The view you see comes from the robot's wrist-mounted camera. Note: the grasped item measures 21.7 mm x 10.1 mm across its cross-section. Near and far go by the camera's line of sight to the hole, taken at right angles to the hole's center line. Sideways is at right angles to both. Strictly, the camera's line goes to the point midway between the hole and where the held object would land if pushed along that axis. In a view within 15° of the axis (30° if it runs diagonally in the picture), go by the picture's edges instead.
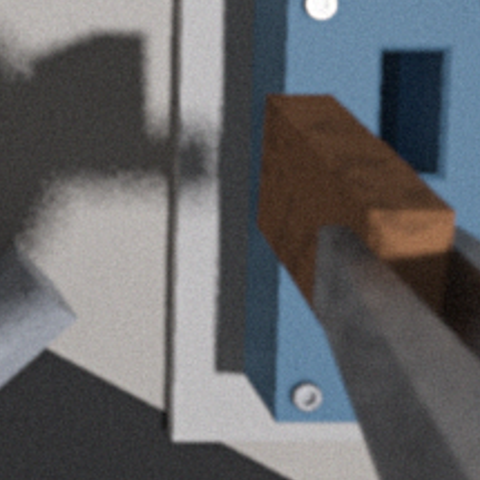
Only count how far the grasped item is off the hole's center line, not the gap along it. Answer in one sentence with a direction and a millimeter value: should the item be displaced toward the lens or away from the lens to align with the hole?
It should be displaced 27.1 mm away from the lens.

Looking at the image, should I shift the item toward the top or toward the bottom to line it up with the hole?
Shift it toward the top of the image.

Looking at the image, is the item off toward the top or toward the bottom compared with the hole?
It's off toward the bottom of the image.

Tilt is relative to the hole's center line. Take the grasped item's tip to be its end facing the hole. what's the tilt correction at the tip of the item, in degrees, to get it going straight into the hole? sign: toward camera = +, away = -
-3.9°

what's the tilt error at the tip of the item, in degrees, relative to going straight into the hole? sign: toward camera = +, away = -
+3.9°

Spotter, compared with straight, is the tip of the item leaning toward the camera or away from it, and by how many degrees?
Toward the camera, 3.9°

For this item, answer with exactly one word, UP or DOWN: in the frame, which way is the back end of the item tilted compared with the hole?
DOWN

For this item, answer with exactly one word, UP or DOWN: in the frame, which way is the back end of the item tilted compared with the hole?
DOWN
